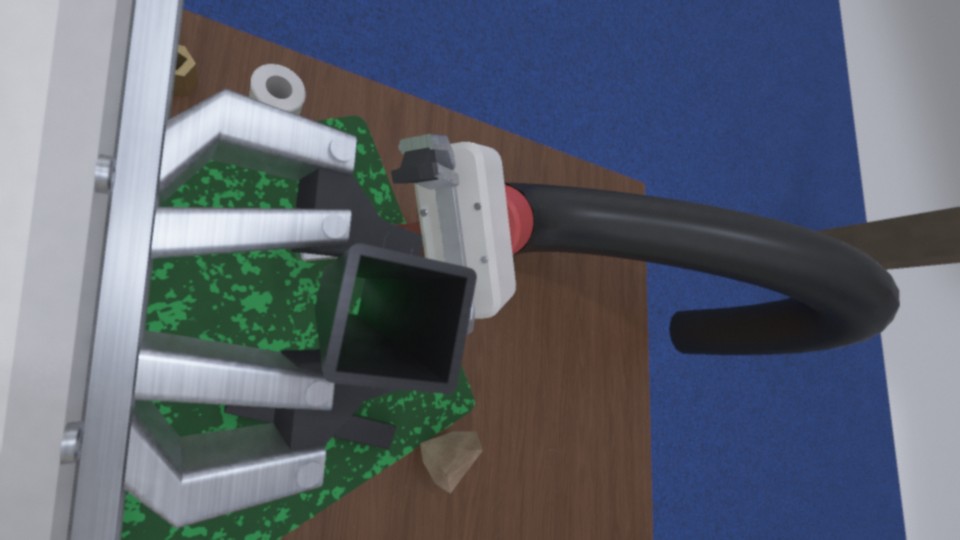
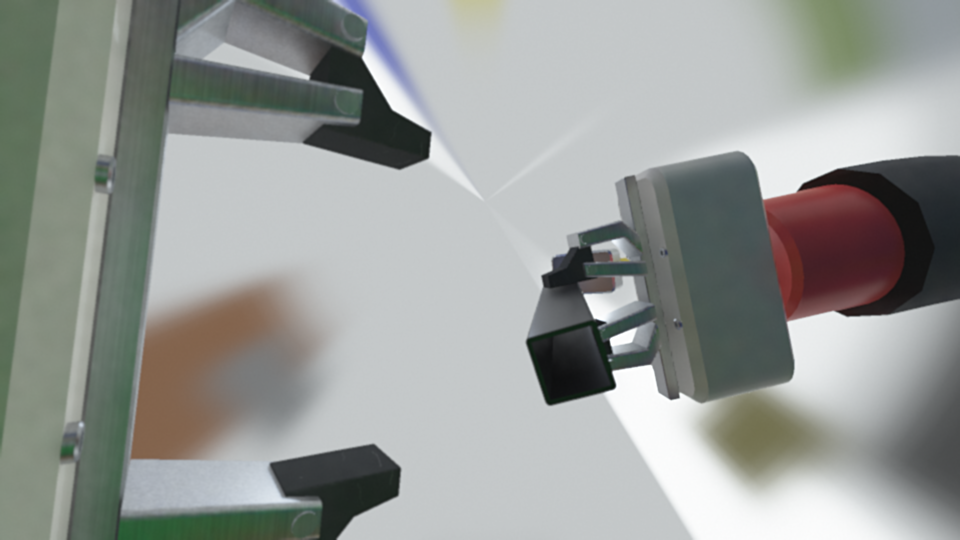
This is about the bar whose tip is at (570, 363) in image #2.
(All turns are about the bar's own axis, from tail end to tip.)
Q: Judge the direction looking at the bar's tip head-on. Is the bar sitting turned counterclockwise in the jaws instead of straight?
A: yes
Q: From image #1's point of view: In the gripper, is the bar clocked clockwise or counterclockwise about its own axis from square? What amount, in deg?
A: 6° clockwise
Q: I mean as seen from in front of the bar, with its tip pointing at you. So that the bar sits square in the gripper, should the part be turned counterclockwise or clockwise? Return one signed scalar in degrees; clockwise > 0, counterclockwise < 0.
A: 6
